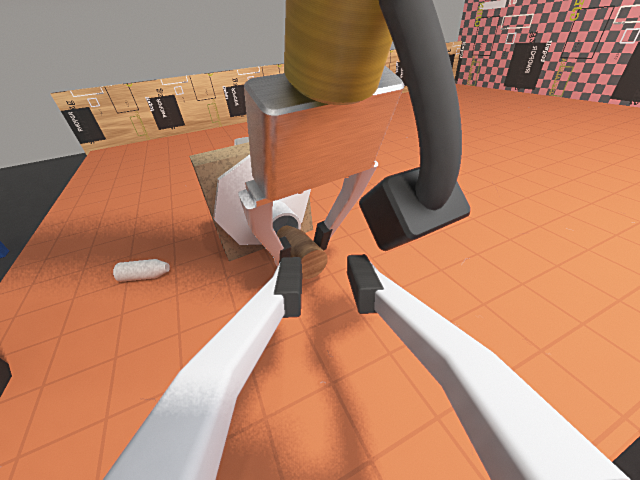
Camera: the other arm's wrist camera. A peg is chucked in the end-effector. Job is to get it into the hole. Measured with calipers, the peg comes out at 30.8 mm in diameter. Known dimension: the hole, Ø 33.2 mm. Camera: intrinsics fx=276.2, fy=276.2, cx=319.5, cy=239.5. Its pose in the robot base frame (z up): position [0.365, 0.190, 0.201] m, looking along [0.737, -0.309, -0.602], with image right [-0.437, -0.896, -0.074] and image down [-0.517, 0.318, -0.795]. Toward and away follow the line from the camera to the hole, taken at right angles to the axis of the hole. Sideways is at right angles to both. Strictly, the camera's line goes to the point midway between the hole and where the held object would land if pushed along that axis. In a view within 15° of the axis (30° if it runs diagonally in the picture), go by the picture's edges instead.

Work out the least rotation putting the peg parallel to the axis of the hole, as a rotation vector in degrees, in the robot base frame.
[0, 0, -2]
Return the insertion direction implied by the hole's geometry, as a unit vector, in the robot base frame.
[1.00, 0.05, 0.00]
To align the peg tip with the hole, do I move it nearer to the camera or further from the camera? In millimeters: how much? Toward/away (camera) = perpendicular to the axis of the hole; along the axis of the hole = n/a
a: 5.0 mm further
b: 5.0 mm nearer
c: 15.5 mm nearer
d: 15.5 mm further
b
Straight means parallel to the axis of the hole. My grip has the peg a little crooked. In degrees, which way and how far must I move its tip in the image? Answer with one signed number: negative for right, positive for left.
-2°
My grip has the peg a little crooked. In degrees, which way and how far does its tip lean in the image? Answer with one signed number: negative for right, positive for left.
2°
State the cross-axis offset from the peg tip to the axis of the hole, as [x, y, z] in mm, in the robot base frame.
[0.0, 0.2, 5.3]
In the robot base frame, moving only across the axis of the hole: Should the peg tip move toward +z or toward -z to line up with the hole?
+z
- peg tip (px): x=285, y=234
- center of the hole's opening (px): x=284, y=229
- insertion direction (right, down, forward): [-0.48, -0.50, 0.72]
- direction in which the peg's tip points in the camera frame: [-0.52, -0.49, 0.70]
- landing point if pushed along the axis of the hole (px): x=284, y=233
